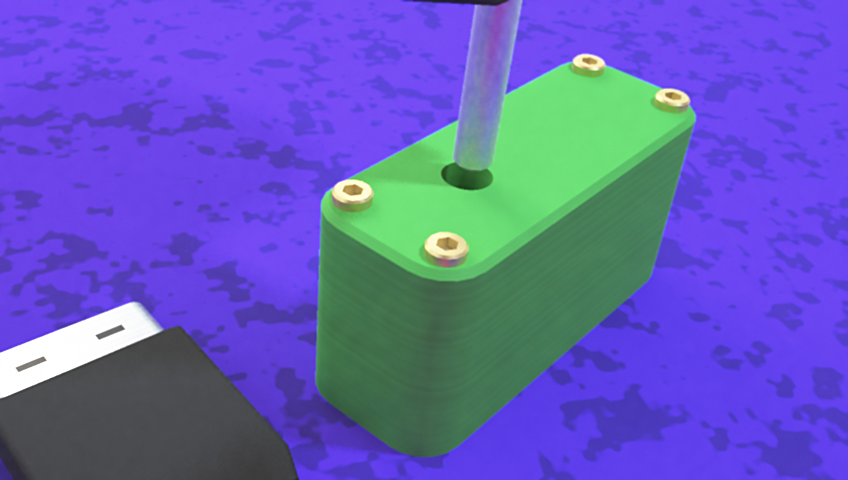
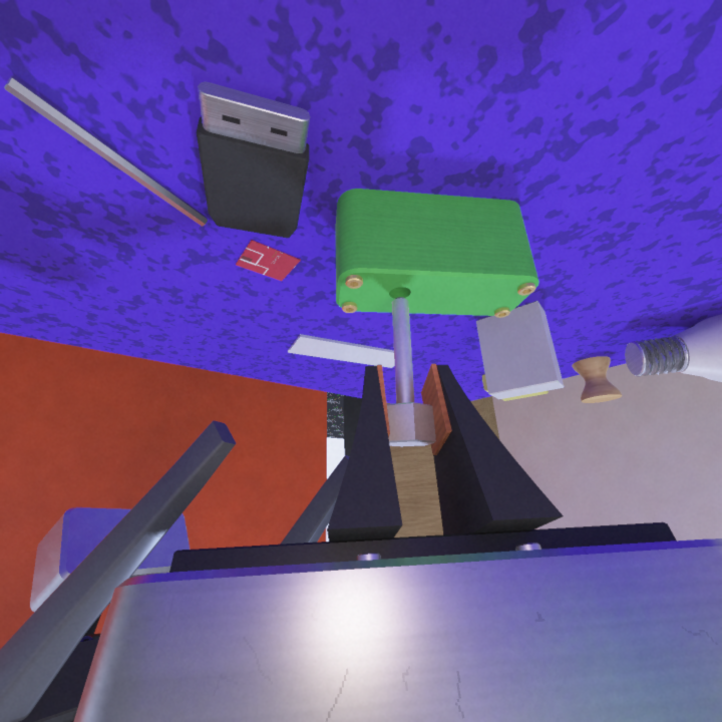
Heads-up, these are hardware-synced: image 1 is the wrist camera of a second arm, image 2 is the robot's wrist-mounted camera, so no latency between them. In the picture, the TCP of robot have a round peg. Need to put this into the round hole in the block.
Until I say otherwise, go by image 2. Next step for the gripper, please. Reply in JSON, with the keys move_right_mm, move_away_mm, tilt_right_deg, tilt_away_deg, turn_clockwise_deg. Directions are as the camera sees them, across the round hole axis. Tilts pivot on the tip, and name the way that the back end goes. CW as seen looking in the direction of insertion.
{"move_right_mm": 0.2, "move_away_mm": -0.6, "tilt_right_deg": 2, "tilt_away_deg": -2, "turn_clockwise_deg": 0}
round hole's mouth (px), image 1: [467, 175]
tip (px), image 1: [472, 164]
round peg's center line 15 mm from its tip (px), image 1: [486, 78]
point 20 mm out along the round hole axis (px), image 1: [483, 57]
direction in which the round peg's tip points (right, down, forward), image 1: [-0.11, 0.78, 0.62]
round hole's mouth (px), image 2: [400, 293]
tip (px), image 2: [399, 299]
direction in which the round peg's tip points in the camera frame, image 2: [-0.01, -0.95, 0.32]
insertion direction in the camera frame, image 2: [-0.03, -0.93, 0.36]
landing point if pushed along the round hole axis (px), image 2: [399, 294]
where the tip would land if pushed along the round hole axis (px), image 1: [470, 177]
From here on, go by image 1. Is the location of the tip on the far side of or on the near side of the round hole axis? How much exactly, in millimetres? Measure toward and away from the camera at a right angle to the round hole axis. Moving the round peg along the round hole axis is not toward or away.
near side, 0.4 mm
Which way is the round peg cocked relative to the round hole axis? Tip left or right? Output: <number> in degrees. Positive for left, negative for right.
1
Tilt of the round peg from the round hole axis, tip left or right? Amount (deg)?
left, 1°
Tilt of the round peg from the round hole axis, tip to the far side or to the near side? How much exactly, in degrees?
far side, 2°
